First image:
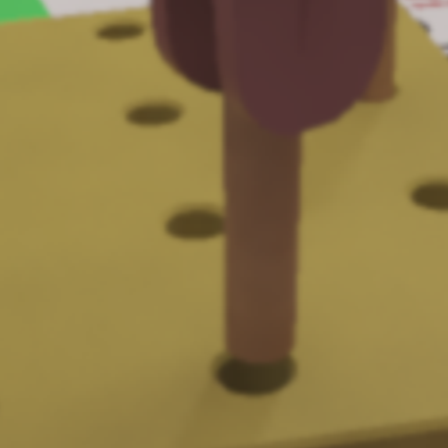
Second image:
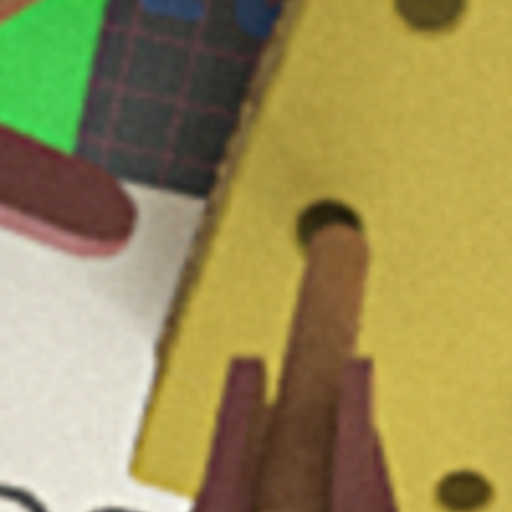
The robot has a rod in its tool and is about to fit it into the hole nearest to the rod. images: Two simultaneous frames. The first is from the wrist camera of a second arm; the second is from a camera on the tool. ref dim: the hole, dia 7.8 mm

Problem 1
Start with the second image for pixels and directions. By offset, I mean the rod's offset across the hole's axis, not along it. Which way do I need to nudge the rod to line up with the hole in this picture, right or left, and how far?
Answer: Left, 1.6 mm

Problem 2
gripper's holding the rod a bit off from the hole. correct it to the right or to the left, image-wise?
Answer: to the left

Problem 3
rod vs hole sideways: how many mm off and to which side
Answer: 1.6 mm, right

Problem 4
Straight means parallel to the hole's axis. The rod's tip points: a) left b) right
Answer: b

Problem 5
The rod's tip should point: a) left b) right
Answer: a

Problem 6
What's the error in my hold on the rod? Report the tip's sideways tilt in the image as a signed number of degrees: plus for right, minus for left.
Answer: 3°

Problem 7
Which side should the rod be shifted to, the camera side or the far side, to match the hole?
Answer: The camera side, 1.6 mm.
